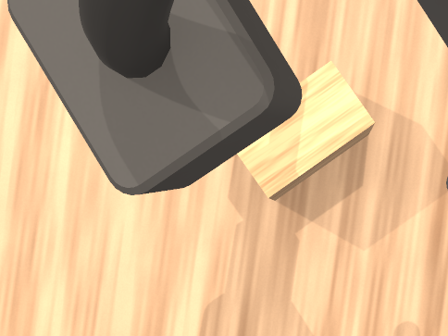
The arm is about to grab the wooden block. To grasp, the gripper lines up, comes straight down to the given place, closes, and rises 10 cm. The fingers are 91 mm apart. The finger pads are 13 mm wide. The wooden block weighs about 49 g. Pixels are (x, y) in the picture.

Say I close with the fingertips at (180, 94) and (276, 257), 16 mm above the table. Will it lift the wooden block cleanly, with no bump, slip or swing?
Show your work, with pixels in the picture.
Way in: clear.
Between the pads: nothing. They close 3 mm to the side of it.
Answer: No
